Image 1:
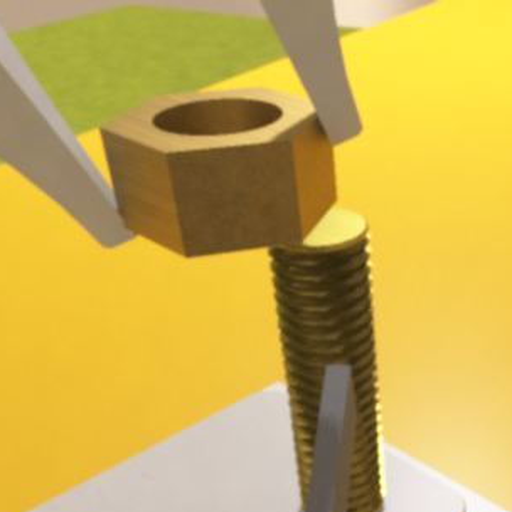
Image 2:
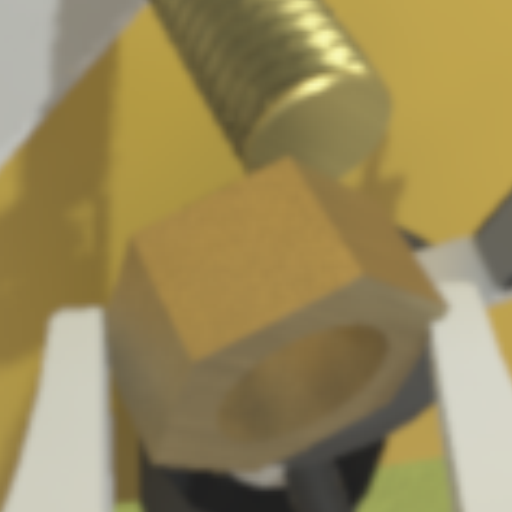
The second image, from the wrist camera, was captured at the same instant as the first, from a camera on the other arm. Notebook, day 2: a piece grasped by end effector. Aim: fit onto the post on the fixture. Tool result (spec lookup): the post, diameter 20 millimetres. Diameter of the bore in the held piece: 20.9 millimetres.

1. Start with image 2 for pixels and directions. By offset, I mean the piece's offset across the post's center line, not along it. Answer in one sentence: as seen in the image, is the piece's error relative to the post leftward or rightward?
Its error is leftward.
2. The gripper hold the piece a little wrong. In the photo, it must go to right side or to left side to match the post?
Right side
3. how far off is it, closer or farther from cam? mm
farther, 4.1 mm
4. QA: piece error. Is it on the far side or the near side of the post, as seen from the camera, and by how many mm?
Far side, 4.1 mm
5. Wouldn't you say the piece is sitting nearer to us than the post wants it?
No
